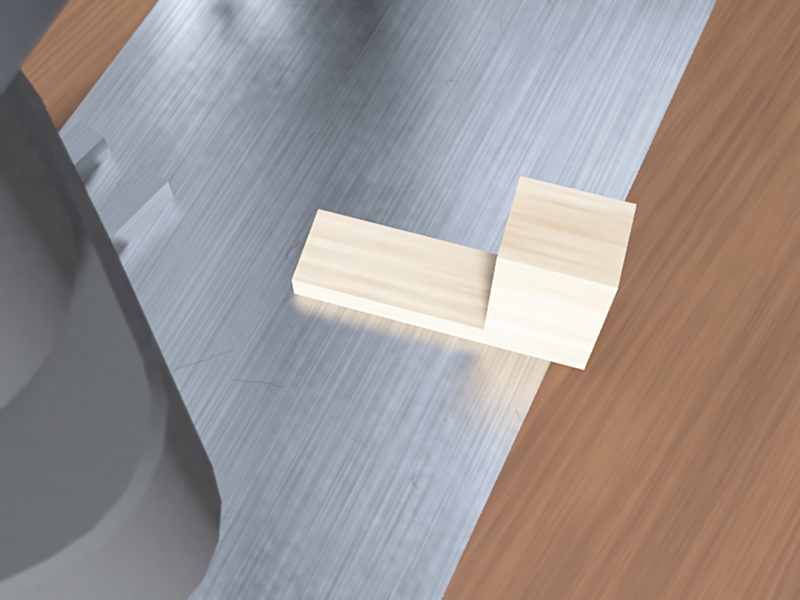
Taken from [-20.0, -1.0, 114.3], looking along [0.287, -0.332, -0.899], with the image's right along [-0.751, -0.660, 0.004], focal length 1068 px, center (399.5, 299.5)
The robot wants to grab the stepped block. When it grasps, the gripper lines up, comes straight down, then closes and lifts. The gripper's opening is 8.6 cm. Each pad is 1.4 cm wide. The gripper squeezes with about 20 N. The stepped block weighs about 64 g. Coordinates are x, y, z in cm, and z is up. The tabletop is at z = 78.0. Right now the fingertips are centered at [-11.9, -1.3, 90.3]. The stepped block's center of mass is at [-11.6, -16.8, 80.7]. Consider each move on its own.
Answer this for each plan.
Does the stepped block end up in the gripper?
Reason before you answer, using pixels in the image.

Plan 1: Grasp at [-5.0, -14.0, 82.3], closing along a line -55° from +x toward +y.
Open fingertips: [300, 306] and [334, 96]
Their height above the table: 4.3 cm
Way in: clear.
Between the pads: nothing. They close 3.2 cm short of it.
Answer: No

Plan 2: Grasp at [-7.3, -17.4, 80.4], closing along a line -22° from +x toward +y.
Open fingertips: [379, 117] and [487, 295]
Their height above the table: 2.4 cm
Way in: a finger hits the stepped block at [501, 259].
Answer: No

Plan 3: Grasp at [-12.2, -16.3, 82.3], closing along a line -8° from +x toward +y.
Open fingertips: [437, 192] and [613, 365]
Their height above the table: 4.3 cm
Way in: clear.
The fingers overlap it by 2.3 cm from their tips.
They meet a corner or a slope.
That's too steep for friction to hold.
Answer: No
